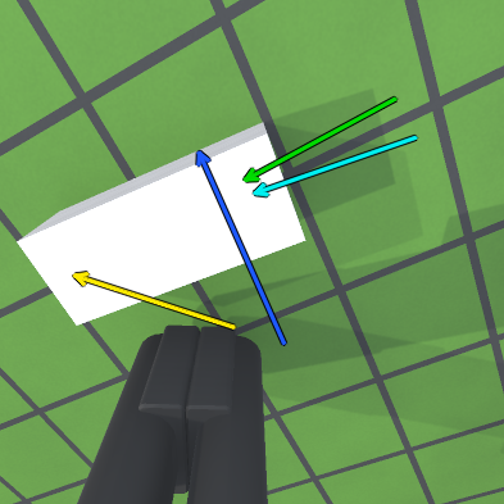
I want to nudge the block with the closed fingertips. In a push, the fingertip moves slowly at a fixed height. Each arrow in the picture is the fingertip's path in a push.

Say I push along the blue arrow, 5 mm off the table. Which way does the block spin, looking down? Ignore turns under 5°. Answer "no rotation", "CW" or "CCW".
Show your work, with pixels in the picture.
The push goes from (284, 343) to (199, 153).
In the picture, it goes mostly up.
The center of mass is at (169, 224). Projected to the push's height, it's at (173, 216).
The push's line passes right of the center of mass.
Pushing up, right of the center of mass, turns it counterclockwise.
Answer: CCW
